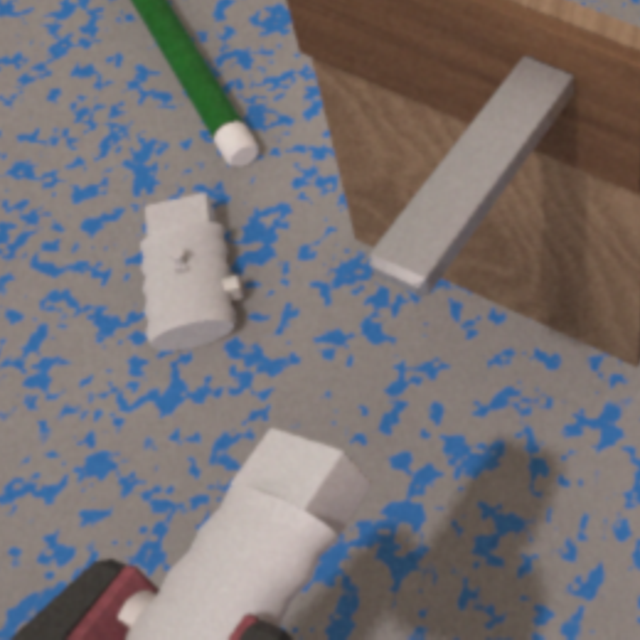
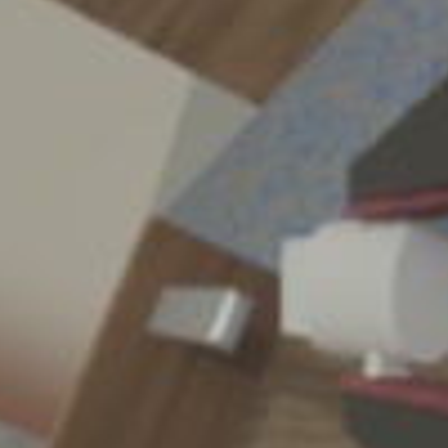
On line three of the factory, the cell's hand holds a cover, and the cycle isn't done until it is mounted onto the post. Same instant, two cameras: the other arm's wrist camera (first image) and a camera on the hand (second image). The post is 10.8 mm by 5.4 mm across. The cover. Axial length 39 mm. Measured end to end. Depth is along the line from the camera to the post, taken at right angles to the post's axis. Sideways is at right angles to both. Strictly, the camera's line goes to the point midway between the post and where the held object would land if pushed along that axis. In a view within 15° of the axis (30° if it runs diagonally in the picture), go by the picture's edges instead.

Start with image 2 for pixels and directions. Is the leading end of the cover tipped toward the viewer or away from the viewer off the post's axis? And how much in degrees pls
toward, 2 degrees
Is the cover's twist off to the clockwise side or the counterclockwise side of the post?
counterclockwise
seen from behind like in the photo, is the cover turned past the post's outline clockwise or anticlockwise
anticlockwise
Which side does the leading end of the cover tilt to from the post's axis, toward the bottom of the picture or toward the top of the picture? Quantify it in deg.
0 degrees
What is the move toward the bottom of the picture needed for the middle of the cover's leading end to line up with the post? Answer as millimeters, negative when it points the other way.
+6.6
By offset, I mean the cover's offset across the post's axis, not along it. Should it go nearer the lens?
Yes
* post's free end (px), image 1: [394, 280]
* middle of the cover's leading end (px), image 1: [322, 455]
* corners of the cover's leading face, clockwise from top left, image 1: [269, 425], [343, 449], [375, 485], [302, 460]
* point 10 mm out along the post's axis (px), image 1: [358, 329]
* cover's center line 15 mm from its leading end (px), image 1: [257, 549]
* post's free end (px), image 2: [234, 320]
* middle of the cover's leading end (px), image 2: [309, 287]
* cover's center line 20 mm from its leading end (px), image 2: [364, 289]
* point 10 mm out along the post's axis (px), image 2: [251, 322]
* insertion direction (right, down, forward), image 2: [-0.33, -0.03, 0.94]
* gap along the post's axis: 29.3 mm
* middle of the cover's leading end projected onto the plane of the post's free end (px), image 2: [252, 286]
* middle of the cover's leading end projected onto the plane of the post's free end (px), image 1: [432, 300]
